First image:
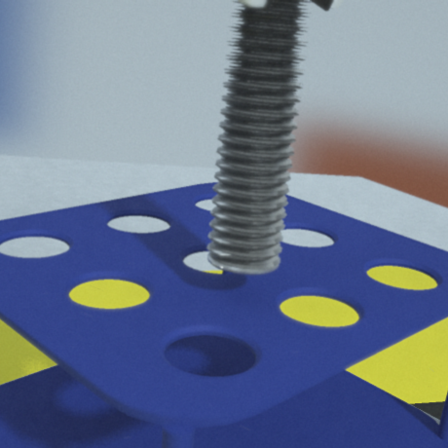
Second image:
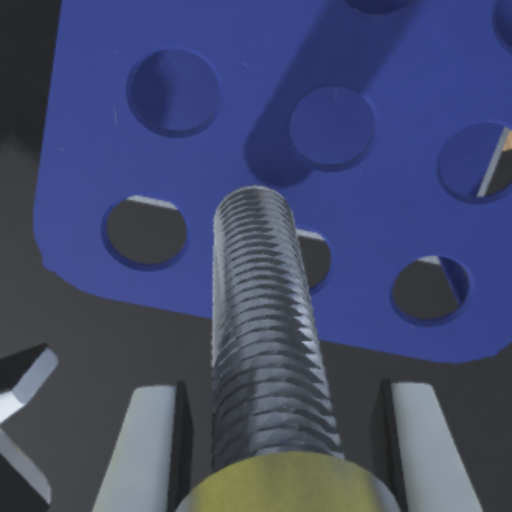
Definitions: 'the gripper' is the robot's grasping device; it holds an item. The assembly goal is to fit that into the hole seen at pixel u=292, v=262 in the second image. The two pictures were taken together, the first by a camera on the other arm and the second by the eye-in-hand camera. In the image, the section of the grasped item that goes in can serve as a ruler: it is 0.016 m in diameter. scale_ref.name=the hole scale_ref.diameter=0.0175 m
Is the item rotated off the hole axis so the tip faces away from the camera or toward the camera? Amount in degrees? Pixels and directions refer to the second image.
Away, 1°
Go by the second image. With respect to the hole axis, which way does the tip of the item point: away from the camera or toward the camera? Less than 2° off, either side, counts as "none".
none
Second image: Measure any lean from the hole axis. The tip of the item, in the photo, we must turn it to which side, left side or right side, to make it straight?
right
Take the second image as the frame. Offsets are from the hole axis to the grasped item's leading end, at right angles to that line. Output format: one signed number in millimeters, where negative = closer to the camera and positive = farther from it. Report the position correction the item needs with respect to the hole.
15.9
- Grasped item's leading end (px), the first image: (242, 262)
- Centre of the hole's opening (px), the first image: (320, 305)
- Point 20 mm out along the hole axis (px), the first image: (333, 218)
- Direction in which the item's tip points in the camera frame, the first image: [-0.09, 0.92, 0.37]
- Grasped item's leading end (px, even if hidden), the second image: (253, 218)
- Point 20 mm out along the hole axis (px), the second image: (297, 318)
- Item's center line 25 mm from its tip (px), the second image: (260, 288)
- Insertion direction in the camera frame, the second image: [-0.02, -0.38, 0.93]
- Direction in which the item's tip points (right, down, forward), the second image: [-0.07, -0.36, 0.93]
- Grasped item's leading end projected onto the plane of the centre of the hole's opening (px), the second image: (253, 199)
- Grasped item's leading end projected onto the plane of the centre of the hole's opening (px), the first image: (239, 297)
